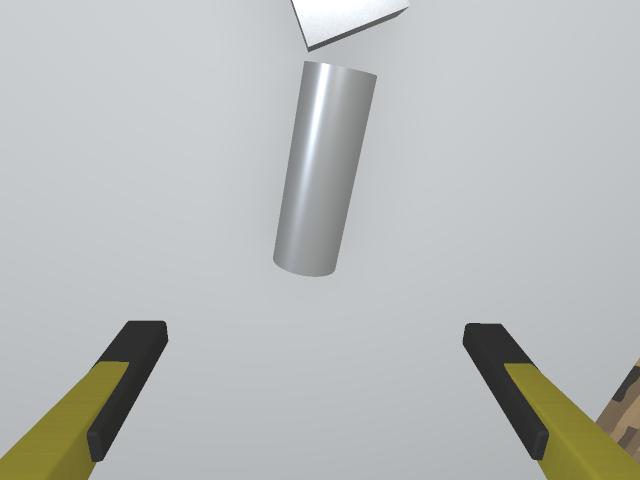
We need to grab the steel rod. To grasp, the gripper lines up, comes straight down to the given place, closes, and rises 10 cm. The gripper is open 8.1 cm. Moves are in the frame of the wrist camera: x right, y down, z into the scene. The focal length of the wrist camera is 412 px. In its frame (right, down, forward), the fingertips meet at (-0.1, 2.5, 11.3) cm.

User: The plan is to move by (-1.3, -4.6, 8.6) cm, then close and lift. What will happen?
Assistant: It's held firmly, and lifts cleanly.

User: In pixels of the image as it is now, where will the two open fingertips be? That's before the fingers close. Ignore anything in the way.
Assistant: (207, 195) and (375, 198)
